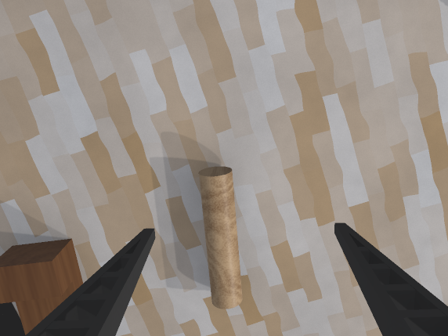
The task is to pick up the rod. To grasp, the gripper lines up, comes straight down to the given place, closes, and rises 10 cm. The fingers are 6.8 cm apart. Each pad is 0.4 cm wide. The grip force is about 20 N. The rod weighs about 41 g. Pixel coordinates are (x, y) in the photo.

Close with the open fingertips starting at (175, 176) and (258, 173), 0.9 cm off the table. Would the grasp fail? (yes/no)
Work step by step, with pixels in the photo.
Way in: clear.
The fingers overlap it by 1.8 cm from their tips.
Width at the pads: 2.6 cm
Once gripped, the pads press on it head-on.
Weight: about 41 g
Center of mass: (221, 238), 5.5 cm horizontally from the middle of where it's gripped
The pads can hold that.
Answer: no
